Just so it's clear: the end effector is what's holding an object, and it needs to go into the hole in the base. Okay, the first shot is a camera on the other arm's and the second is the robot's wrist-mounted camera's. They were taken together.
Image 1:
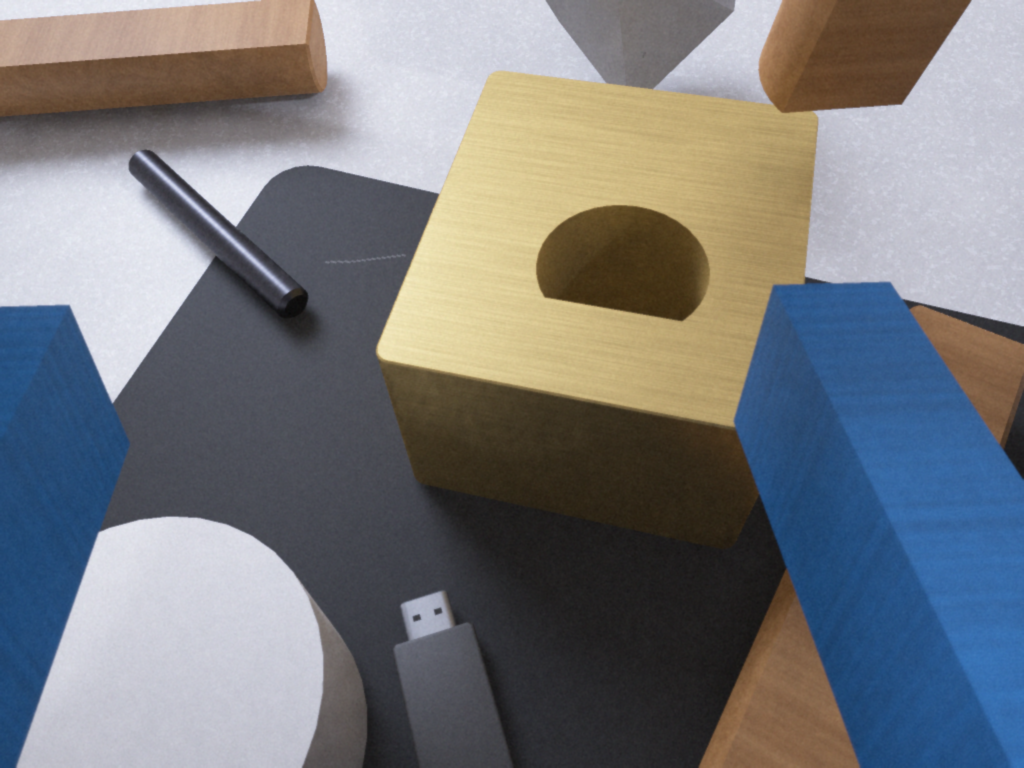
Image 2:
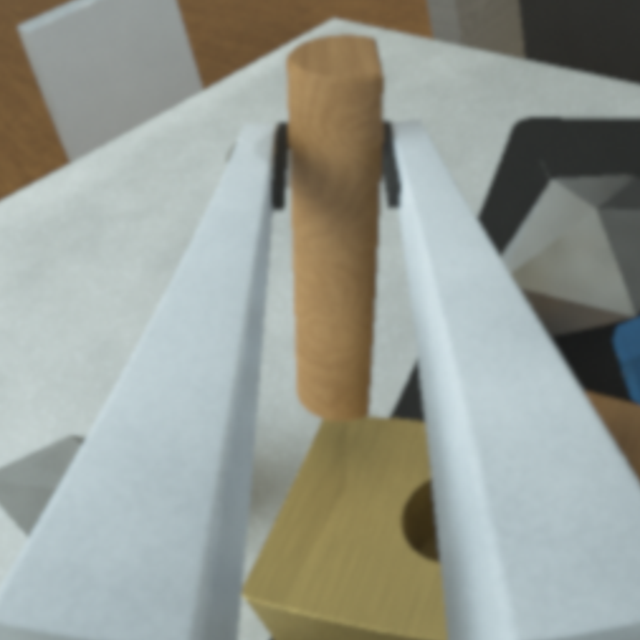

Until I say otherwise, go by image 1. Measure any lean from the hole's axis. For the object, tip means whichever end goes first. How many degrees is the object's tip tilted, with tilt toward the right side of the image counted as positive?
-6.6°
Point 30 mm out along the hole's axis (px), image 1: [639, 109]
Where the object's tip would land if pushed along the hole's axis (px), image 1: [811, 135]
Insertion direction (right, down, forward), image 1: [0.05, 0.54, 0.84]
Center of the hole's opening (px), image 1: [622, 267]
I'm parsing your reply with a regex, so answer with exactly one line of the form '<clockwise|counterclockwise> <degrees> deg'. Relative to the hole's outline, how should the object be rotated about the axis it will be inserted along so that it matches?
clockwise 20.1 deg
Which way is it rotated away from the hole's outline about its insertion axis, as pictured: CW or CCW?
CCW
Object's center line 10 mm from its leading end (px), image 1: [855, 30]
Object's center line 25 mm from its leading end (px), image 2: [343, 321]
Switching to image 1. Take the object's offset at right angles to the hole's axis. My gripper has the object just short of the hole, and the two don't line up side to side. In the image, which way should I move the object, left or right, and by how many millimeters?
Left, 24.5 mm
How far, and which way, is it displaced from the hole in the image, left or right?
24.5 mm right
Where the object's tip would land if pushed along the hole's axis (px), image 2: [349, 415]
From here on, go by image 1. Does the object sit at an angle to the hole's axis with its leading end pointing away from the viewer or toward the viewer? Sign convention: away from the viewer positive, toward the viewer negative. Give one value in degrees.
9.3
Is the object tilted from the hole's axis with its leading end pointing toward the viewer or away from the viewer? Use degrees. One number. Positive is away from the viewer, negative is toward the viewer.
9.3
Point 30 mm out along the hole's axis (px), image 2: [448, 449]
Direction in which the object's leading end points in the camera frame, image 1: [-0.02, 0.37, 0.93]
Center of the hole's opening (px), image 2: [457, 516]
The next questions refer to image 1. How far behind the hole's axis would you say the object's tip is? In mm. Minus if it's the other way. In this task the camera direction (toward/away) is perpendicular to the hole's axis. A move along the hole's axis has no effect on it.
37.2
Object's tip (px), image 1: [830, 78]
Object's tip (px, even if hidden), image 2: [341, 389]
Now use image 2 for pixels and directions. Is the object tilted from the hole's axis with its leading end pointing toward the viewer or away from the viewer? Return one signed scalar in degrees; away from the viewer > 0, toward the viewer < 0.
-1.3
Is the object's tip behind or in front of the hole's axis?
Behind
